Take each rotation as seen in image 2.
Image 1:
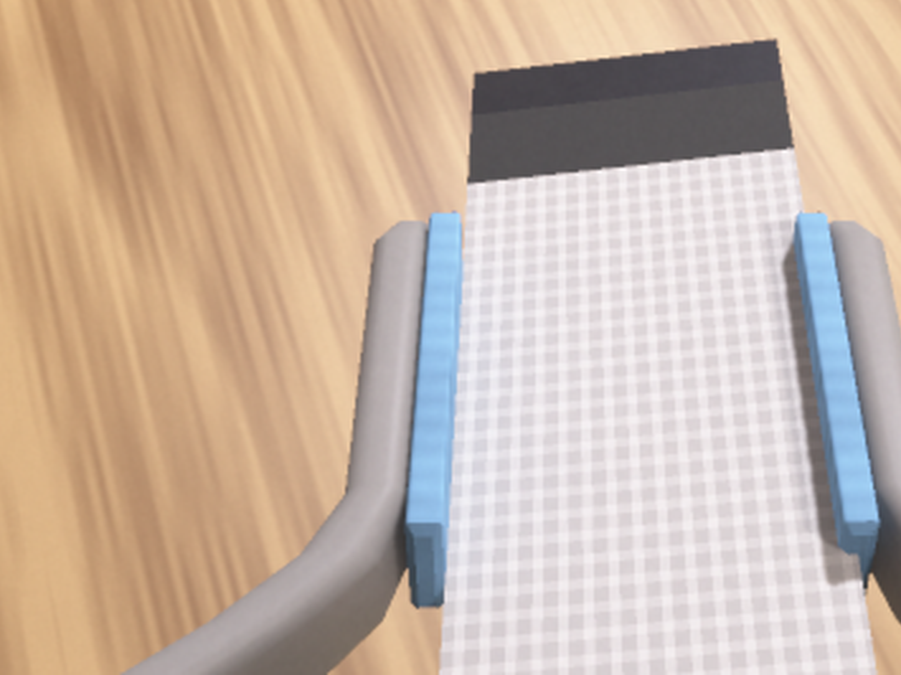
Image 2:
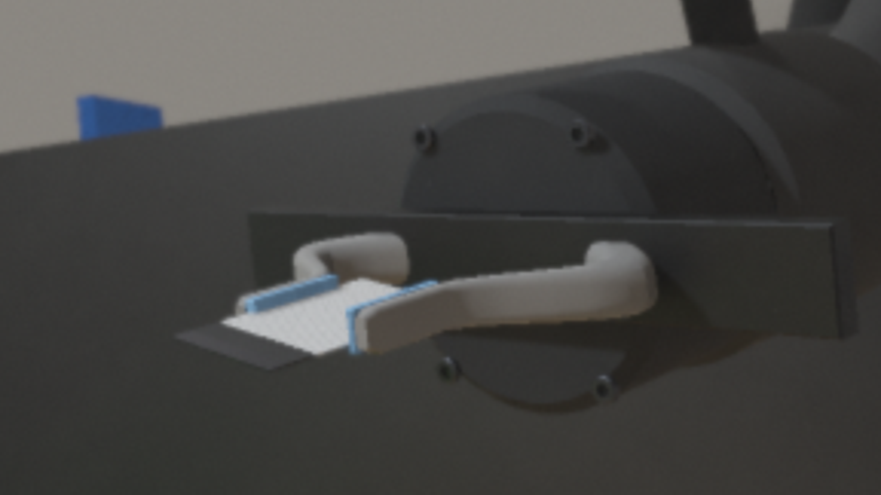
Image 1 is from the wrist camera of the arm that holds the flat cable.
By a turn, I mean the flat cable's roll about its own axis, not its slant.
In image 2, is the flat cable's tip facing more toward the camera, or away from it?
Toward
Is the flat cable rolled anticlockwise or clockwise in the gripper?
Clockwise
